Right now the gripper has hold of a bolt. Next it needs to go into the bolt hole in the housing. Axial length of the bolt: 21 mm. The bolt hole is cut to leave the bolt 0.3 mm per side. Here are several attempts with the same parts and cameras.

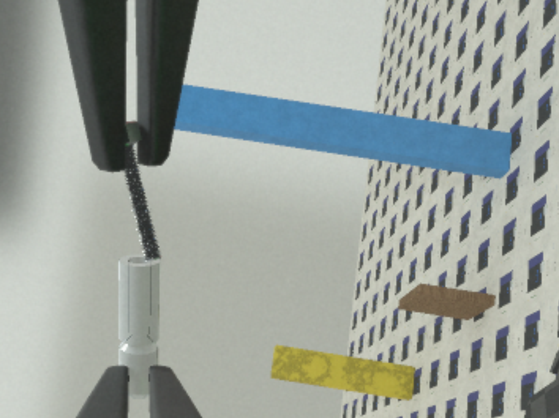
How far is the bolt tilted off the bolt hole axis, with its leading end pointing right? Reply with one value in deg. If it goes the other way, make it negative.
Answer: 15
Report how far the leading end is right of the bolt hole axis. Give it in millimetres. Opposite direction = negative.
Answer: 2
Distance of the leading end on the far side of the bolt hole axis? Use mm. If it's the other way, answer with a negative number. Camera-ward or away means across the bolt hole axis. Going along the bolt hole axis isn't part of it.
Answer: -3
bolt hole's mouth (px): (139, 260)

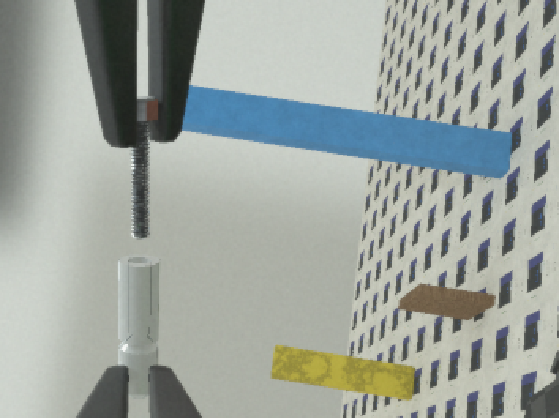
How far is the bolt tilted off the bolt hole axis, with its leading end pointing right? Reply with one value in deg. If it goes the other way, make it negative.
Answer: 1
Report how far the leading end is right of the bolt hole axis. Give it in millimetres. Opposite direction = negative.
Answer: 0
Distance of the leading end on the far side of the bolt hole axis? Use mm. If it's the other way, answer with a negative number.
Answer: 0
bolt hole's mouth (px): (139, 260)
